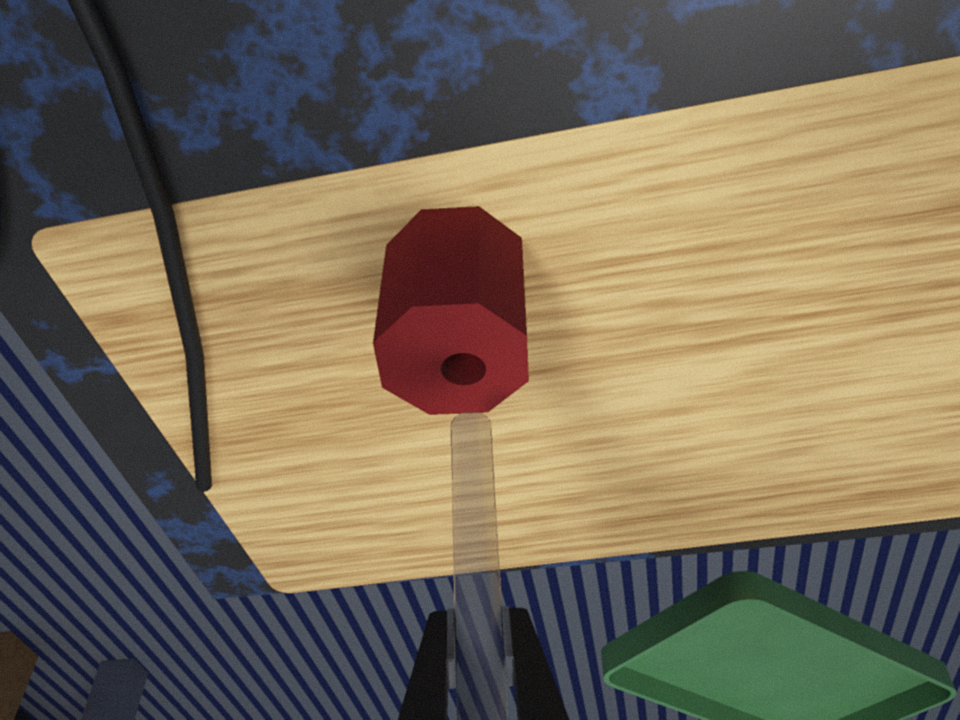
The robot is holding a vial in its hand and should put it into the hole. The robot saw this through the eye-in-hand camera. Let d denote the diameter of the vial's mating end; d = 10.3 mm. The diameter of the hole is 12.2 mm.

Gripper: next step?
Tilt the vial's back end 2.7° left and 8.6° towards the camera, pivoting on its tip. Shift the vial 2.2 mm left and 0.7 mm away from the camera. Then push it straight in.

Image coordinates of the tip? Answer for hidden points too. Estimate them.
(470, 421)

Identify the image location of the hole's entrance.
(463, 369)

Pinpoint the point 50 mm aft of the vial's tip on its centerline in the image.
(478, 617)

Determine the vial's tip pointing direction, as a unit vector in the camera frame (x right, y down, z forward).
[-0.04, -0.79, 0.61]

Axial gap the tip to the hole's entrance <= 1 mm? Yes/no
No

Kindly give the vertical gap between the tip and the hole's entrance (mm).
19.3 mm

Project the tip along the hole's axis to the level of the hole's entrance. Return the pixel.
(471, 367)
